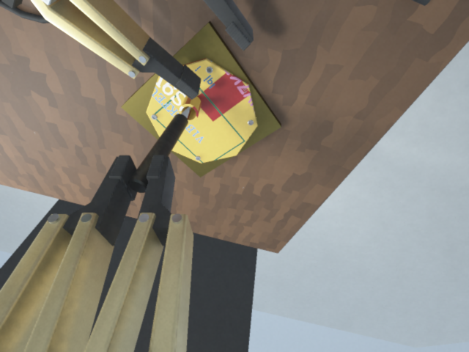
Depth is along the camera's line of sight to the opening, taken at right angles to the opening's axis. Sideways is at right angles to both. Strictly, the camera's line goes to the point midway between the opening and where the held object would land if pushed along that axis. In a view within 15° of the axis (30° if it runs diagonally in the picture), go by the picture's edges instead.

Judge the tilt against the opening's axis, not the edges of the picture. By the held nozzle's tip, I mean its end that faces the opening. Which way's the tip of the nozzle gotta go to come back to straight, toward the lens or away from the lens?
Away
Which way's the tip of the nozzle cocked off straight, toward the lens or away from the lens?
Toward
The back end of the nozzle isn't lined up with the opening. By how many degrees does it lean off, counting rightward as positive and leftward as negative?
-8°
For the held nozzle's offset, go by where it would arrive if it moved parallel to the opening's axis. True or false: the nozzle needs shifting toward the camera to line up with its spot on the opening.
False
